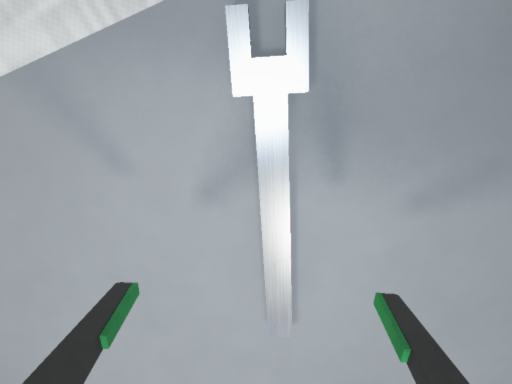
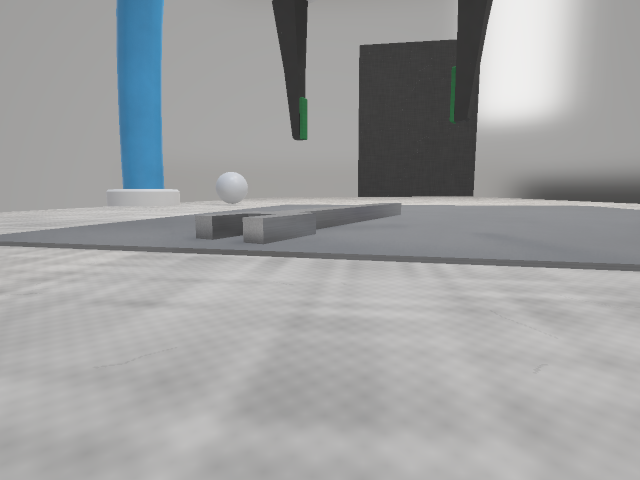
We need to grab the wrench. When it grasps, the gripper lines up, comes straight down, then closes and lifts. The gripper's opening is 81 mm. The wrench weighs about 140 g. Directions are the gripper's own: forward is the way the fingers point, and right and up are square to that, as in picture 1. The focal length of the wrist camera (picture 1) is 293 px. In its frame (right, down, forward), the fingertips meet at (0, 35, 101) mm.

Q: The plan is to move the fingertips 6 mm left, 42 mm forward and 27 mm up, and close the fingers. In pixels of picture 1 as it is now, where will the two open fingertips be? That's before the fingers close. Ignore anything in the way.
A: (155, 173) and (338, 179)

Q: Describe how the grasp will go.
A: It's held firmly, and lifts cleanly.

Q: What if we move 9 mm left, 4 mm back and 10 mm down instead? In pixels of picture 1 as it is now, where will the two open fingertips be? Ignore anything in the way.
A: (110, 317) and (345, 327)

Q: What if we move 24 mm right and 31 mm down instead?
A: (209, 353) and (421, 362)
